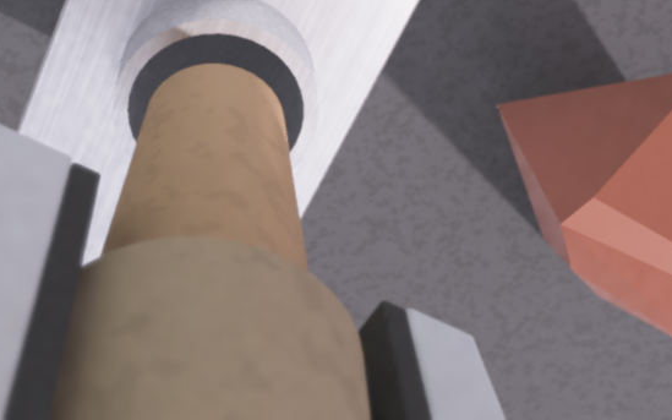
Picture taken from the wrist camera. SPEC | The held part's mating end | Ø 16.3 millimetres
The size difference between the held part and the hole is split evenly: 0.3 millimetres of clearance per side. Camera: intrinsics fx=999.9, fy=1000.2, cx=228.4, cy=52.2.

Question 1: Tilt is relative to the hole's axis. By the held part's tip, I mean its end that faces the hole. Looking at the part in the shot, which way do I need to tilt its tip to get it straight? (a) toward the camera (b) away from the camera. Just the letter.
b
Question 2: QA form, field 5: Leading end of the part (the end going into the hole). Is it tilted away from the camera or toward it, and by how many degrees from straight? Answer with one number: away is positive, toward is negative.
-4°
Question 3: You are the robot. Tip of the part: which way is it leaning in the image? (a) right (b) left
a
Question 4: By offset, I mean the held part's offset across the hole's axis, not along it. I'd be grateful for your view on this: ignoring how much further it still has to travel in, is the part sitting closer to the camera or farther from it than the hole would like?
farther
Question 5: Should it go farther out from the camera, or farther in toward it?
Farther in toward the camera, 0.8 mm.
